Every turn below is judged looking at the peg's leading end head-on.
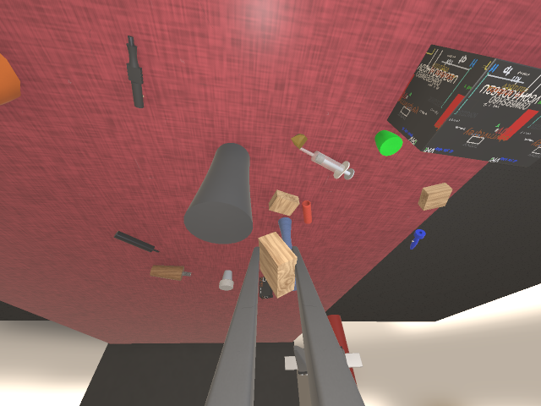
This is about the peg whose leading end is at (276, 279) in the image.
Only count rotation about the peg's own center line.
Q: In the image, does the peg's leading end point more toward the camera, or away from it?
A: away
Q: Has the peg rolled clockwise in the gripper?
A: yes
